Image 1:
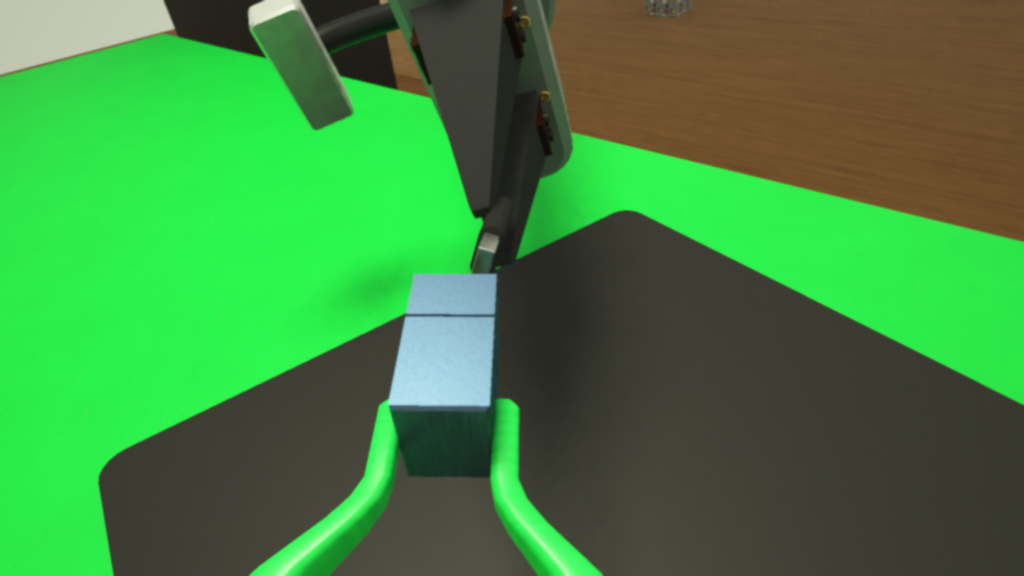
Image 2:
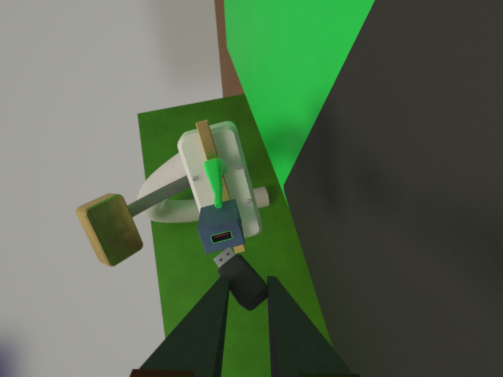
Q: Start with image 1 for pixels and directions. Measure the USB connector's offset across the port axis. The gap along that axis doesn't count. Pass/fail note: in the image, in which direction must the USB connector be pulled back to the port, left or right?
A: Left
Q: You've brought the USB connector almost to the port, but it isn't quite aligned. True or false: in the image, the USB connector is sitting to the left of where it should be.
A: False
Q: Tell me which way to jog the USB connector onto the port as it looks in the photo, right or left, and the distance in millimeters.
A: Left, 4.3 millimeters
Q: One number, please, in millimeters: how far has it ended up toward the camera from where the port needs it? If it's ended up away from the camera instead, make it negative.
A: +1.0 mm
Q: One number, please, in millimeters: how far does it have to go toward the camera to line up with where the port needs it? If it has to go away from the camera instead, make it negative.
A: -1.0 mm
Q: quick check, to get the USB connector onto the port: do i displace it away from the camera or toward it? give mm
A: away from the camera, 1.0 mm
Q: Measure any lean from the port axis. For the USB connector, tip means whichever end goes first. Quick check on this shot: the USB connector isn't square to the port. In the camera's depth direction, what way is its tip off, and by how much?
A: Toward the camera, 19°
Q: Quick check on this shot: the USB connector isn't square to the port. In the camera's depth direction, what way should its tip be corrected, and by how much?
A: Away from the camera, 19°
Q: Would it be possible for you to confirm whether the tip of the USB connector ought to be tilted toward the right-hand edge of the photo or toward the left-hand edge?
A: It ought to be tilted toward the right-hand edge.
